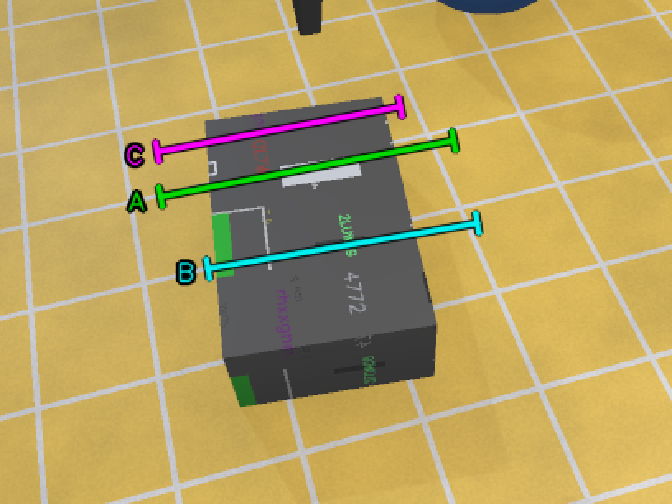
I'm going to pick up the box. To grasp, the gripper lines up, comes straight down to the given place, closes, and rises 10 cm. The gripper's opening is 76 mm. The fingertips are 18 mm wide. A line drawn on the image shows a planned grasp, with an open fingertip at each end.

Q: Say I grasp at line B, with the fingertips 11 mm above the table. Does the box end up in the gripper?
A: Yes
